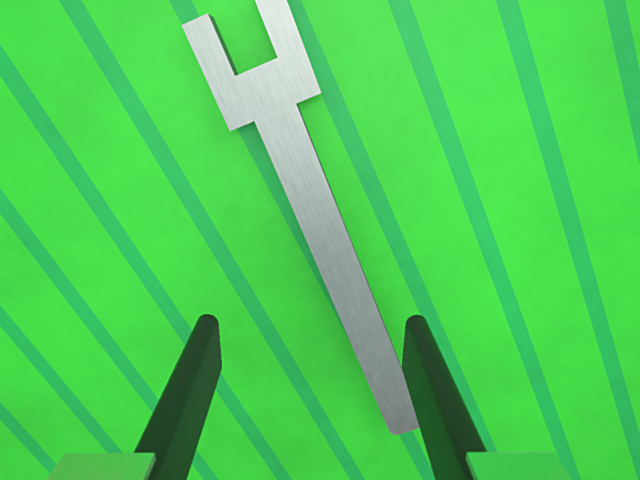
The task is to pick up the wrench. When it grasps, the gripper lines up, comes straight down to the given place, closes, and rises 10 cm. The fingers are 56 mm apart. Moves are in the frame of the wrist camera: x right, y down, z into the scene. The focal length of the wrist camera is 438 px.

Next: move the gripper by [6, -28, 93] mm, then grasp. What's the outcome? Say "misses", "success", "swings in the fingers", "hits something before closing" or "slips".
misses

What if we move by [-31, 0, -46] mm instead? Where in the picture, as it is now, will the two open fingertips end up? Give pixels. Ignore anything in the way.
[17, 394] and [292, 394]

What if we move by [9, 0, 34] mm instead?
[263, 321] and [408, 322]
